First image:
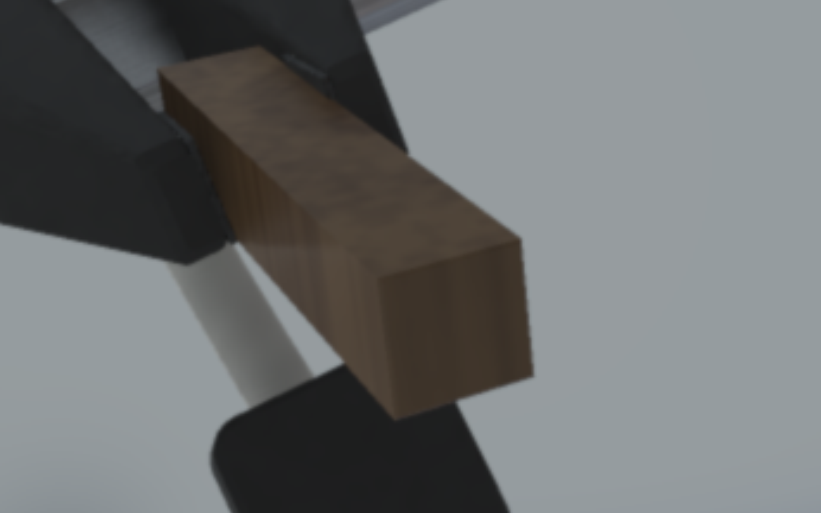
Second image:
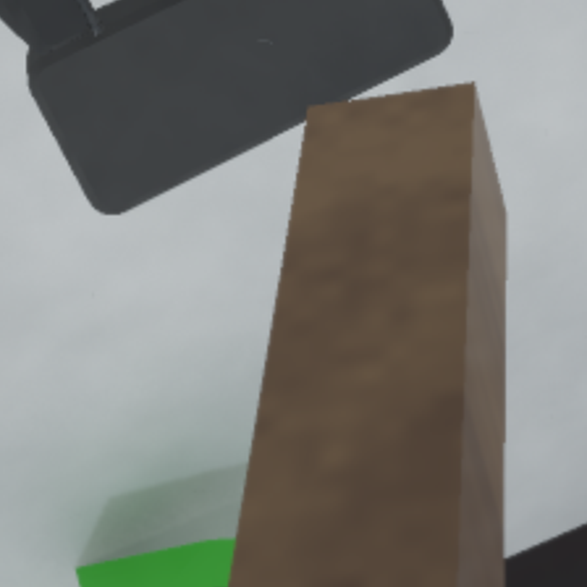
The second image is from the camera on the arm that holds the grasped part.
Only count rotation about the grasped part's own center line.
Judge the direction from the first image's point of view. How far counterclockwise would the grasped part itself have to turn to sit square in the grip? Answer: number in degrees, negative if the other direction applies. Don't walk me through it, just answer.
13
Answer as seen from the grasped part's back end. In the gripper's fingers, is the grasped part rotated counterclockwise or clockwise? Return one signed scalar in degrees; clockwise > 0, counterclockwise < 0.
-13
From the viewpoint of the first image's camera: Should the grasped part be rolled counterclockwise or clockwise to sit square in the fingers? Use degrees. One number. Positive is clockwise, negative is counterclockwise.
-13
